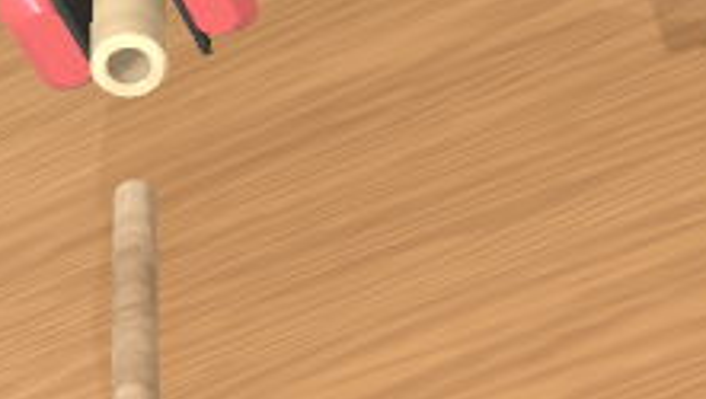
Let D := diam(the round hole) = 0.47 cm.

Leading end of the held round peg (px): (135, 196)
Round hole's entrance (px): (128, 68)
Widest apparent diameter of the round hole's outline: 44 px
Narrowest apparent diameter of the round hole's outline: 36 px
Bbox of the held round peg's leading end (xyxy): [114, 179, 156, 212]
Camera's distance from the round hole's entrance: 21.0 cm
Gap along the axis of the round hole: 21 mm
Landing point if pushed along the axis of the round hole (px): (135, 74)
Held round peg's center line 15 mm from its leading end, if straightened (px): (135, 298)
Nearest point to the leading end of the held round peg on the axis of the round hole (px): (128, 189)
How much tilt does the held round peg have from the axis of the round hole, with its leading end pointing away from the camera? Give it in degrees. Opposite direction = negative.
0
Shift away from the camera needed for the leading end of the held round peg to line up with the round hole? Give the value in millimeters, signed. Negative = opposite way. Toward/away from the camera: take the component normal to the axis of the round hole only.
-1
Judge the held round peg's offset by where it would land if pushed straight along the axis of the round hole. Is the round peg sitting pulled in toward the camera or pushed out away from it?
Pushed out away from the camera, 1 mm.
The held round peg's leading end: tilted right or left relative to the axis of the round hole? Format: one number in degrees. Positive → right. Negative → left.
0
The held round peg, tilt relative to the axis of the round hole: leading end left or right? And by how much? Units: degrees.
0°
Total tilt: 0°
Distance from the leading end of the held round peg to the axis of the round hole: 1 mm
